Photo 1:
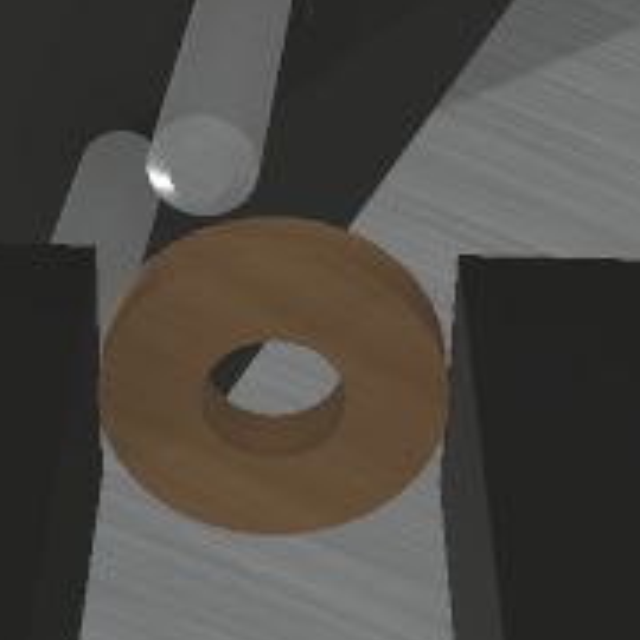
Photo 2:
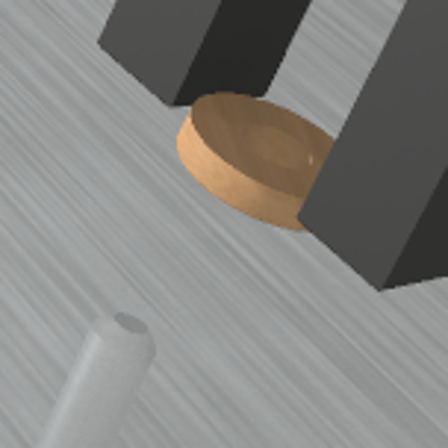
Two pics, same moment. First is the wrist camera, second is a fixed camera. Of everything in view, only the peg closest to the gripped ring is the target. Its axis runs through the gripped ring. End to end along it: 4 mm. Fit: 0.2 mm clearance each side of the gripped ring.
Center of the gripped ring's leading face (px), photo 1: [274, 358]
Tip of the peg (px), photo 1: [200, 177]
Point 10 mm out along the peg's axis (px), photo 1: [183, 244]
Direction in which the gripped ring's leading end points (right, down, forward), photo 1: [0.01, -0.51, 0.86]
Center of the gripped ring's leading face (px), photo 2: [261, 177]
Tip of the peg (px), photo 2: [130, 323]
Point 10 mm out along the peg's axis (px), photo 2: [165, 249]
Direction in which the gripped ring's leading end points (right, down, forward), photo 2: [-0.37, 0.83, 0.41]
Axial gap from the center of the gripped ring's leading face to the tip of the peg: 24.1 mm
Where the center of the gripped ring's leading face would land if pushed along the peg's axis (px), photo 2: [174, 359]
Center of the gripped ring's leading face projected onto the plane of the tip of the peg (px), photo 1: [300, 179]

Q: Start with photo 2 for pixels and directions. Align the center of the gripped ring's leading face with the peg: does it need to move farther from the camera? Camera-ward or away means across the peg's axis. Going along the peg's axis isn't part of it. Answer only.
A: Yes

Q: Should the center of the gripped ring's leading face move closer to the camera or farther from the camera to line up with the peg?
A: Farther

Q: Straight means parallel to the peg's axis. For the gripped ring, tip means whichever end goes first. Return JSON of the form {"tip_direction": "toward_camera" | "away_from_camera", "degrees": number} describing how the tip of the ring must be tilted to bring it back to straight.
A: {"tip_direction": "toward_camera", "degrees": 5}

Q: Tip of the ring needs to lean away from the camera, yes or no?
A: No
